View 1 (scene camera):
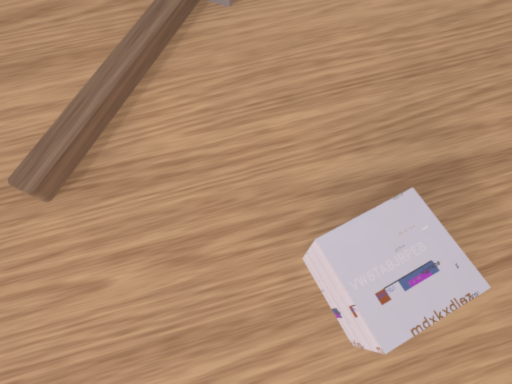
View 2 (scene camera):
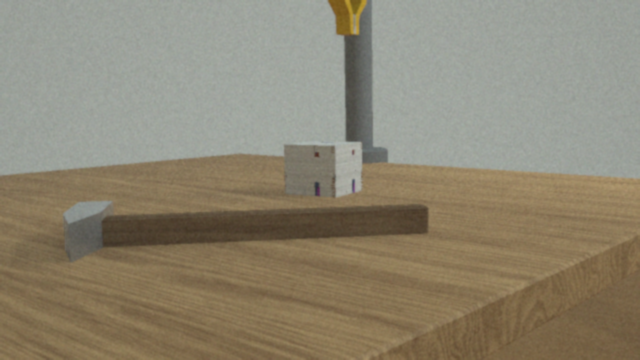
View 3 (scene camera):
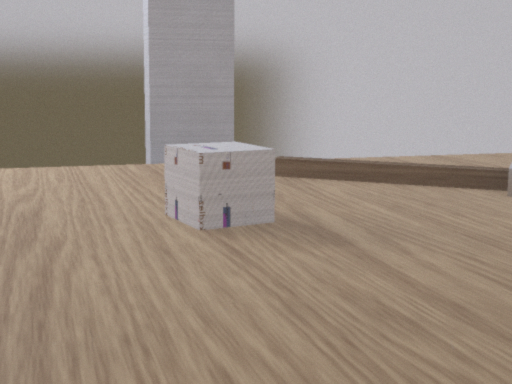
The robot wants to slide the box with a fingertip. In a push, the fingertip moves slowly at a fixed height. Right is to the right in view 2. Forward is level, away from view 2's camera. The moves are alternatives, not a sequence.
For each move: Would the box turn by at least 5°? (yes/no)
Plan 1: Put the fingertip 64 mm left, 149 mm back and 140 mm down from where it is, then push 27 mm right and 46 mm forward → no
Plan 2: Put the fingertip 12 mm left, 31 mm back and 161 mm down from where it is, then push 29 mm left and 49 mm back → yes
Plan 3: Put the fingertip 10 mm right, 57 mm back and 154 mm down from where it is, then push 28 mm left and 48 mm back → yes
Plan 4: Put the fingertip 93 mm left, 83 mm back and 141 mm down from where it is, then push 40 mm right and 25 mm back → yes
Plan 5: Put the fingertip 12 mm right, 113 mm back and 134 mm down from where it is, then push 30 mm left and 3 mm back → yes
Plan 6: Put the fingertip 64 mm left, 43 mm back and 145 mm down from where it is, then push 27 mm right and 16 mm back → yes
